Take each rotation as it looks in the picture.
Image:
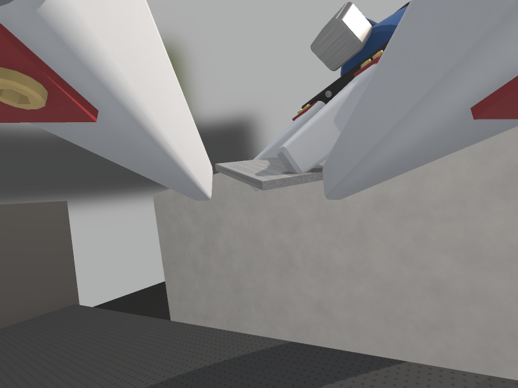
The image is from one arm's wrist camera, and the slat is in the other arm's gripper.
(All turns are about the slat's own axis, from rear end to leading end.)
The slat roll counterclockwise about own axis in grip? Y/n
No
